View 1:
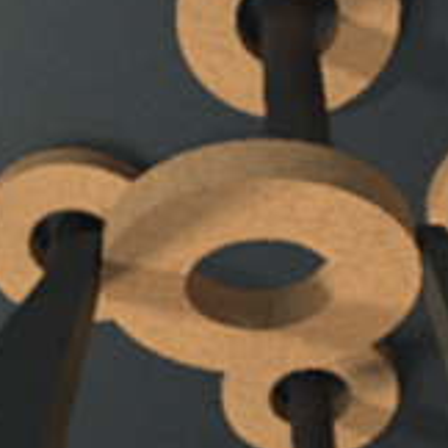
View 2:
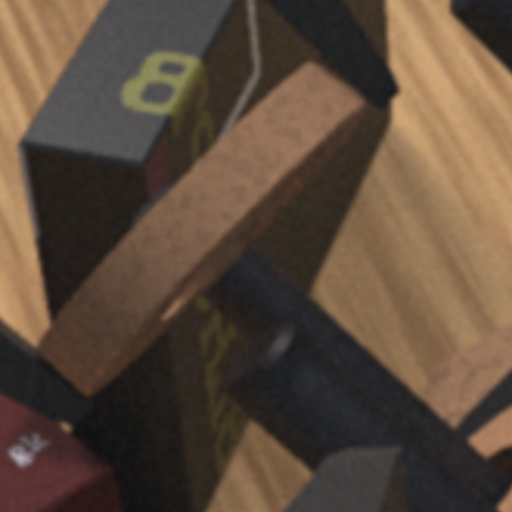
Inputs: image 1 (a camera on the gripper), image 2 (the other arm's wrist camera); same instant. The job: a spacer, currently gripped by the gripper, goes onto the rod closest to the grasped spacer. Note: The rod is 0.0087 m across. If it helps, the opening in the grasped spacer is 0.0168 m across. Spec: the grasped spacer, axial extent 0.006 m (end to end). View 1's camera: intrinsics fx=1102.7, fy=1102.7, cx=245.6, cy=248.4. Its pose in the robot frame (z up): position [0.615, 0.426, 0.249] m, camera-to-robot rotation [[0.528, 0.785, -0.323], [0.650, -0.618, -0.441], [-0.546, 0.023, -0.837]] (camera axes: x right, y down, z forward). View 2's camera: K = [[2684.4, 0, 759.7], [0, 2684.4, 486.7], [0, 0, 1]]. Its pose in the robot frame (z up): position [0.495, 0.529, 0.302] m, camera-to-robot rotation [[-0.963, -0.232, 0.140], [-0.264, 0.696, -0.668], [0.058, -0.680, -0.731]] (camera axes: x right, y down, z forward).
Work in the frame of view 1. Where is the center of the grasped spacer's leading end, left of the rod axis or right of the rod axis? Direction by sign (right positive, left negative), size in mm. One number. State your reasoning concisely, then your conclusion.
Leading end at (259, 246), rod at (304, 206)
Gap along the axis ≈ 7.7 mm
Pushed straight on, it lands at (258, 209)
Its miss has a component of 45.6 px left
Scale that way ≈ 8.42 px/mm
Offset = 45.6 / 8.42 = 5.4 mm
=> -5.4
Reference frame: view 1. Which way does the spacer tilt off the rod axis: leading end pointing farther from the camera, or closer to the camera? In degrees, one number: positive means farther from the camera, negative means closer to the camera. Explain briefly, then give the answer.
If it were straight, the spacer would be seen about 36° from end-on
It's seen about 51° from end-on
Its back end leans 51 - 36 = 15° farther from the camera, so its leading end points closer to the camera
=> -15
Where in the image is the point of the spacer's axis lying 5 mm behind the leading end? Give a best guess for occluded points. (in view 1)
(260, 281)
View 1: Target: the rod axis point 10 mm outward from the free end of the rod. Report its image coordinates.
(308, 256)
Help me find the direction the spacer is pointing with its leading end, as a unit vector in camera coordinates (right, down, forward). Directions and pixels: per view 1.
[-0.02, -0.78, 0.63]
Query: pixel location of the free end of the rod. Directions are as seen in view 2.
(252, 353)
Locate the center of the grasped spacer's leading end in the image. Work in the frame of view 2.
(230, 249)
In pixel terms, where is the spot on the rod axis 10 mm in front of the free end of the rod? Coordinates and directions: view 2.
(167, 277)
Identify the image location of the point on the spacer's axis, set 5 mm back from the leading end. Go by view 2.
(187, 209)
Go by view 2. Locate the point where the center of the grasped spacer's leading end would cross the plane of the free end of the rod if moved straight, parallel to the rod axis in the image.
(295, 309)
